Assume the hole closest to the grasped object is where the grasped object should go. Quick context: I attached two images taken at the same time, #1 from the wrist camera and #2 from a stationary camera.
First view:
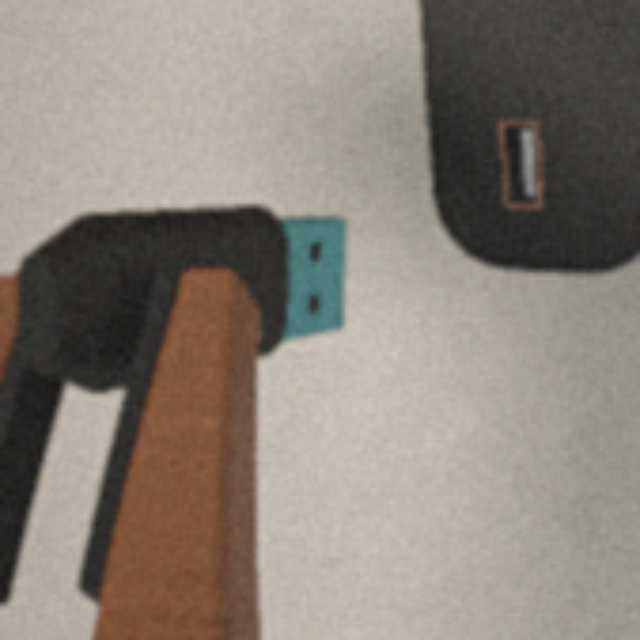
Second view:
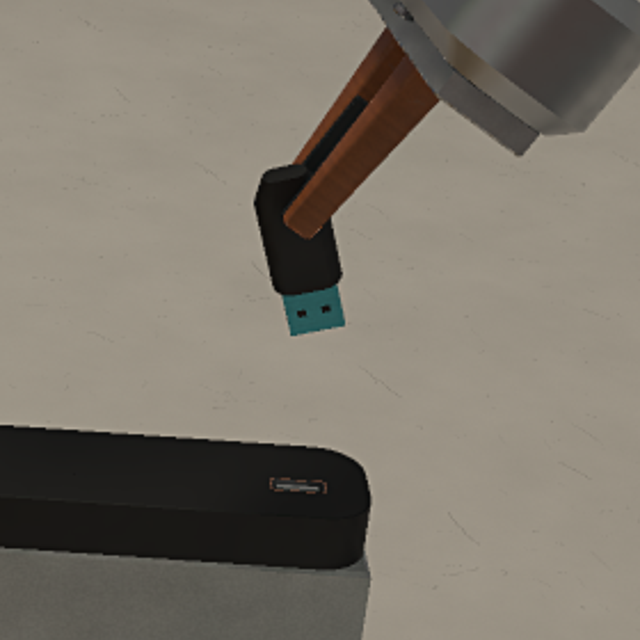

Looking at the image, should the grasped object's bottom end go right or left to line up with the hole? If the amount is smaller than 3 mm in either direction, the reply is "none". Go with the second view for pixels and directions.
none
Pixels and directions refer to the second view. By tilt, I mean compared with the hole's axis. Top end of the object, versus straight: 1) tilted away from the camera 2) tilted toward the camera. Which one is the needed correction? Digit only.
1
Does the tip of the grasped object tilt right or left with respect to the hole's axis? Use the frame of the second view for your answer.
Right
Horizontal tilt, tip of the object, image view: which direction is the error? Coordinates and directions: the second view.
Right
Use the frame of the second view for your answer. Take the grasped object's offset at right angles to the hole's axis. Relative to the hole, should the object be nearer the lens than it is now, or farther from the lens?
Farther
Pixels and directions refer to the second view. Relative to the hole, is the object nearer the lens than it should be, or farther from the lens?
Nearer
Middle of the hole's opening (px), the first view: [521, 164]
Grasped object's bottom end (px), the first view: [330, 272]
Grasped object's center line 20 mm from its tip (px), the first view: [204, 288]
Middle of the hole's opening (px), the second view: [298, 485]
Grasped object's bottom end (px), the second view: [317, 325]
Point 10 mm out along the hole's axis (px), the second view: [303, 447]
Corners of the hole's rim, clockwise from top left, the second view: [270, 478], [324, 482], [326, 492], [272, 489]
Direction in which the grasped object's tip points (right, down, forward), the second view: [0.25, 0.77, 0.59]
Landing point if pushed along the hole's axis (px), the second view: [292, 504]
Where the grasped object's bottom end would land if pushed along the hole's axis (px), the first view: [461, 150]
